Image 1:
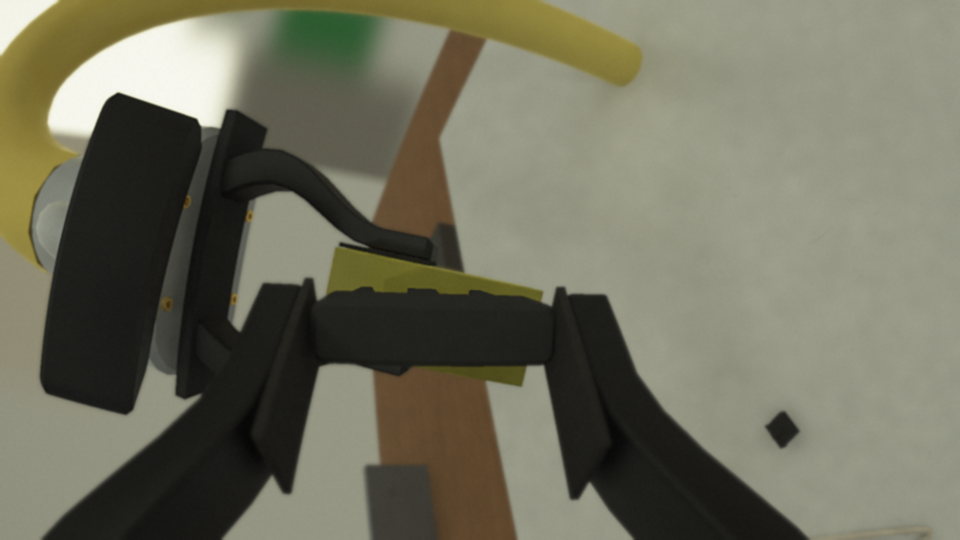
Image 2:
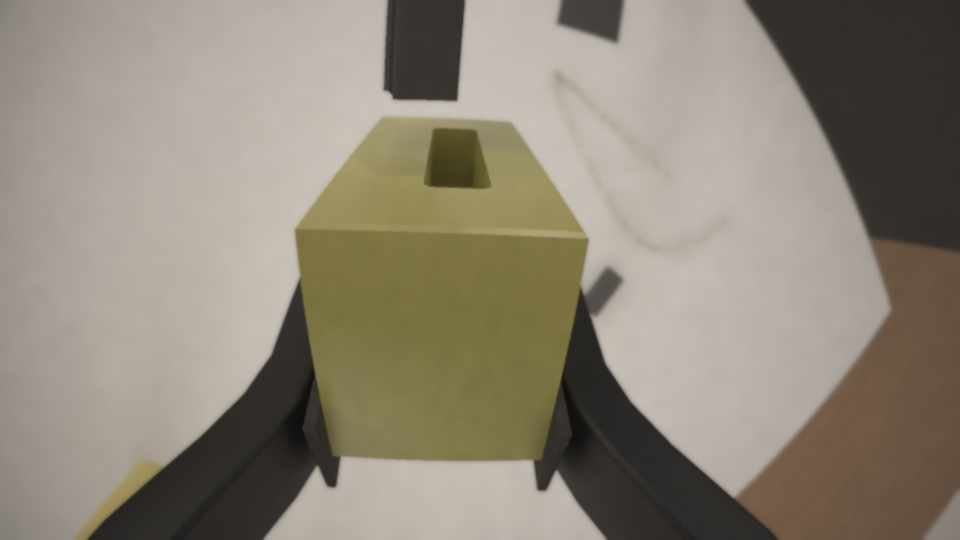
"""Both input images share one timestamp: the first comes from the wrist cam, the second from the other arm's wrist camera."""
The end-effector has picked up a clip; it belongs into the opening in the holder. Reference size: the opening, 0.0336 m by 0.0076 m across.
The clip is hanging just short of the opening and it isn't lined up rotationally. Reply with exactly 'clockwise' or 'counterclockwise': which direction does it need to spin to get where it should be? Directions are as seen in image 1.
clockwise
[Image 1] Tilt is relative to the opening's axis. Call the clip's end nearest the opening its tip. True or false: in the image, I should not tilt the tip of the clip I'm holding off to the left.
True
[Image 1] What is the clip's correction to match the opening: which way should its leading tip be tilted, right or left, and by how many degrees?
Right, 5 degrees
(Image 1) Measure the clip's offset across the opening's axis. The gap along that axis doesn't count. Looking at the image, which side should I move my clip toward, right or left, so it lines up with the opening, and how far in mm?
Right, 1.5 mm
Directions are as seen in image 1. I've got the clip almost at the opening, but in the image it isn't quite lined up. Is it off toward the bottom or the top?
top
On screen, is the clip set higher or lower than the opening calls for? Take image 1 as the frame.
higher
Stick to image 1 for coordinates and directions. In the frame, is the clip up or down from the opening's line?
It's up from the line in the frame.
